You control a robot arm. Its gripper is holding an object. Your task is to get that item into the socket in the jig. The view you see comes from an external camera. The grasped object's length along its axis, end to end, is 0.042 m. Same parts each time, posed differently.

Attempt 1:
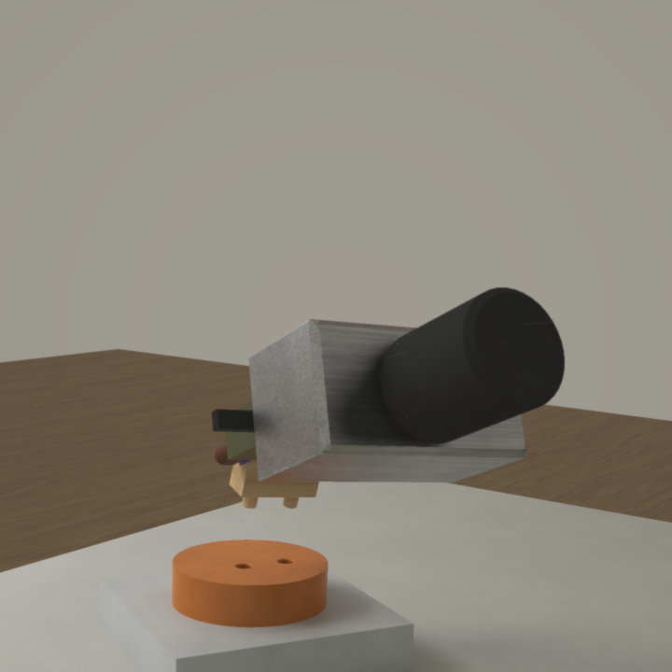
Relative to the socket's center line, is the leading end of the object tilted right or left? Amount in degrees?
left, 10°

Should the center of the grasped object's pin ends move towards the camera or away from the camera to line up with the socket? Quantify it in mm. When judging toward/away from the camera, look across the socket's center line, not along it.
away, 3.4 mm
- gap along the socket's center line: 30.7 mm

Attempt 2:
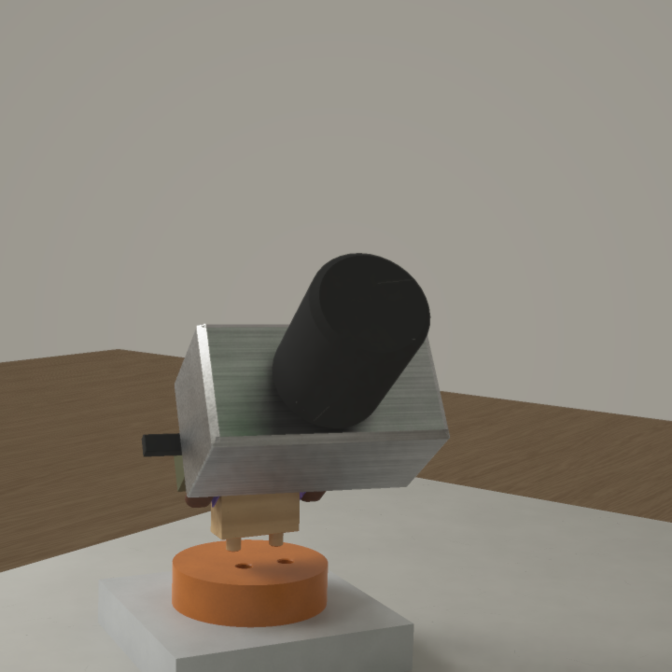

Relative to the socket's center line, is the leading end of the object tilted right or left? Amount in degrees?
right, 1°

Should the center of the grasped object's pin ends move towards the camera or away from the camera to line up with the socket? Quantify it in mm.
away, 4.9 mm
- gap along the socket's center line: 9.7 mm

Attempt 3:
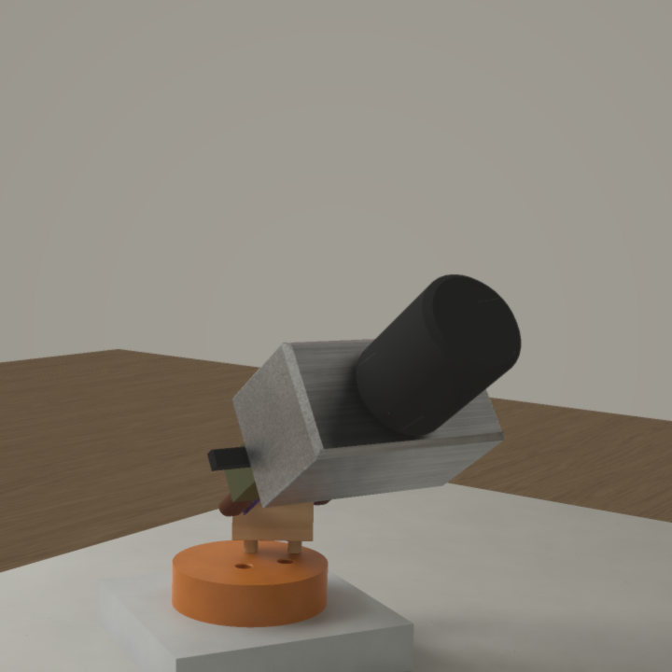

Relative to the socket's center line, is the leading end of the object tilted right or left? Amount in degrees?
right, 1°

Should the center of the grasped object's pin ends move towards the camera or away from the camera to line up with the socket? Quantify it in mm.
towards, 18.7 mm
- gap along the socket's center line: 0.5 mm

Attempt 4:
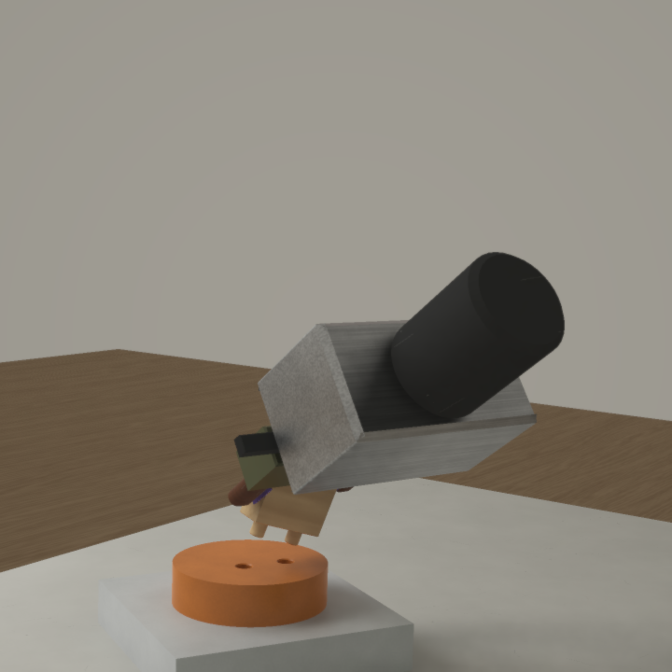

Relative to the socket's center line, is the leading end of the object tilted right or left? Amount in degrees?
left, 20°

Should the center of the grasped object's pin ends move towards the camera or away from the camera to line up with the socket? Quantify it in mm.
towards, 1.7 mm
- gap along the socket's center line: 12.1 mm

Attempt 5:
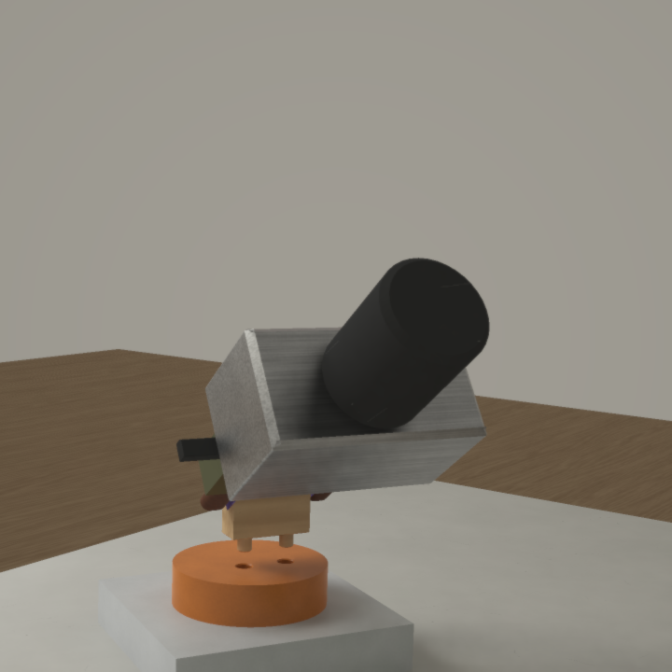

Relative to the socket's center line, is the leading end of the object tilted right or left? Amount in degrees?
0°

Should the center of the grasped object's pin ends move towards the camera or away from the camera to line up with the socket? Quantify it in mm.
0.0 mm
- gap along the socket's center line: 8.0 mm

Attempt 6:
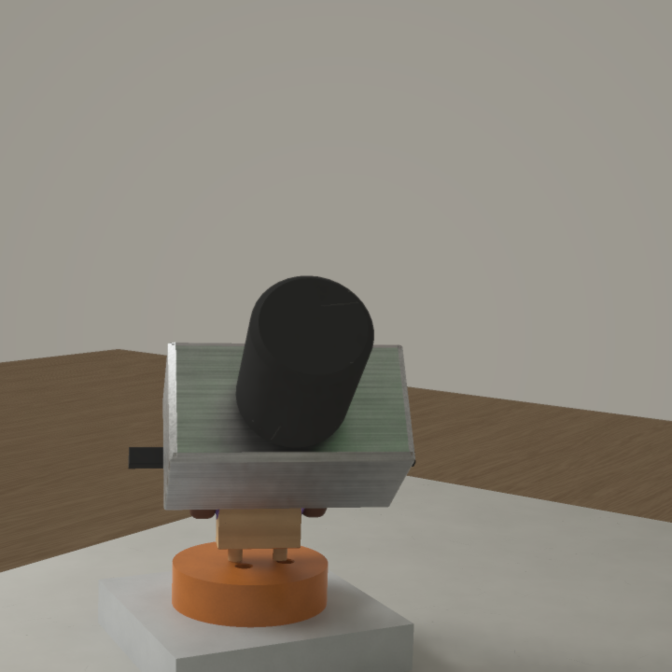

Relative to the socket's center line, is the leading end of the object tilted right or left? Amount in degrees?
0°

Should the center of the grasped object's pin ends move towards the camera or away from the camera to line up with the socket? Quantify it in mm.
towards, 5.1 mm
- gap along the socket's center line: 0.2 mm

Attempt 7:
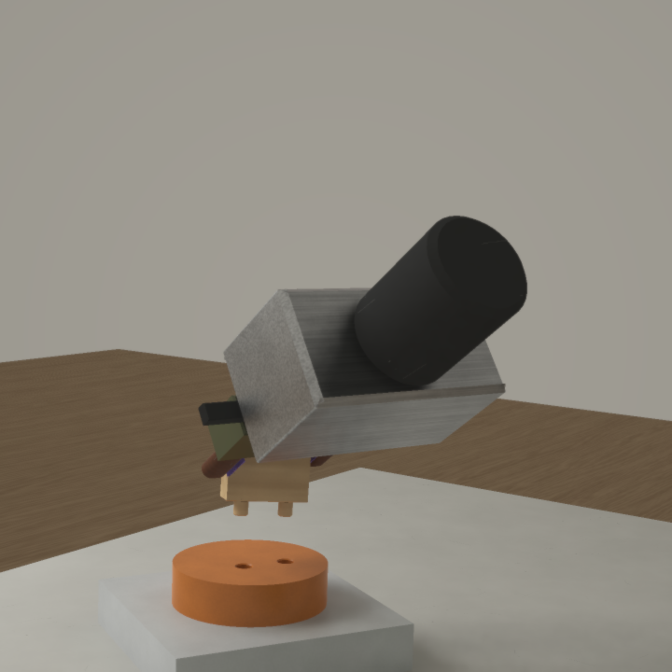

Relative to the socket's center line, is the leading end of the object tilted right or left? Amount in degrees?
left, 2°

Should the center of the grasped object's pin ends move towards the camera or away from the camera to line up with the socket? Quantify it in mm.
away, 1.2 mm
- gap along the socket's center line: 25.2 mm

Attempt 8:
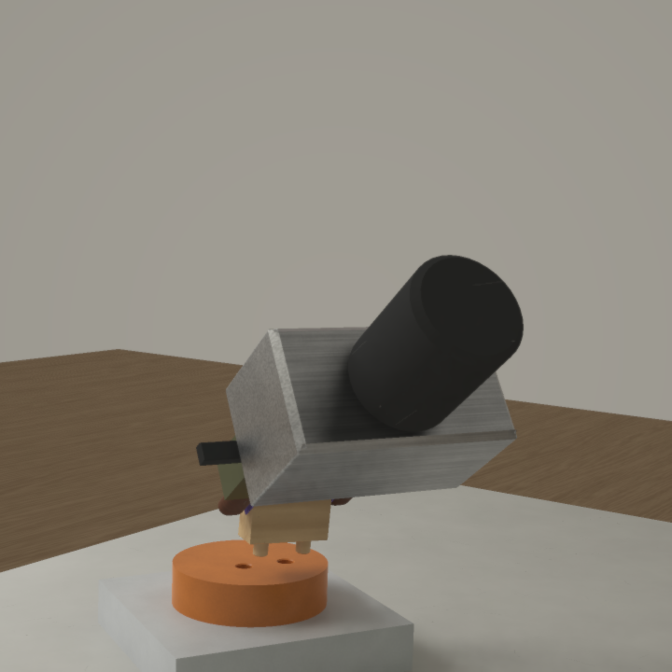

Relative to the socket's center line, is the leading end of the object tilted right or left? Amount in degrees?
left, 4°

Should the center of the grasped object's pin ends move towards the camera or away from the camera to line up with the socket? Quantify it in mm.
away, 16.5 mm
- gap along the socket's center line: 10.2 mm
